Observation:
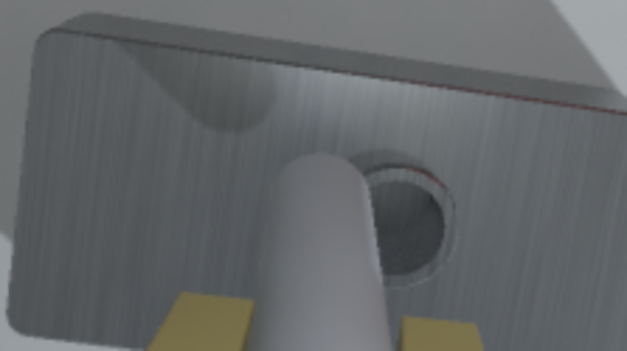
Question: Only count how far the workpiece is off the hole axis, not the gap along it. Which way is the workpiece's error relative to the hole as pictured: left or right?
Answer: Left
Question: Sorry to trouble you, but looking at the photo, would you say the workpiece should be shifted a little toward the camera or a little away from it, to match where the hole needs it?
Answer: away
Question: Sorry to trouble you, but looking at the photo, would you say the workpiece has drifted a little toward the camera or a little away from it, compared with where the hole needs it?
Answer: toward
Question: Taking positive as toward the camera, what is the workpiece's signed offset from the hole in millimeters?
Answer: +9.9 mm
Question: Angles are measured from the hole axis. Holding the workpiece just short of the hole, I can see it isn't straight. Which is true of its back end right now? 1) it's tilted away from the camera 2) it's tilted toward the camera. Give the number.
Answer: 1
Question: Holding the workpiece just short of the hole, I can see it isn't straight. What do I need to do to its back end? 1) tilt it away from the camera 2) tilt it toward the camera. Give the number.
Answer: 2
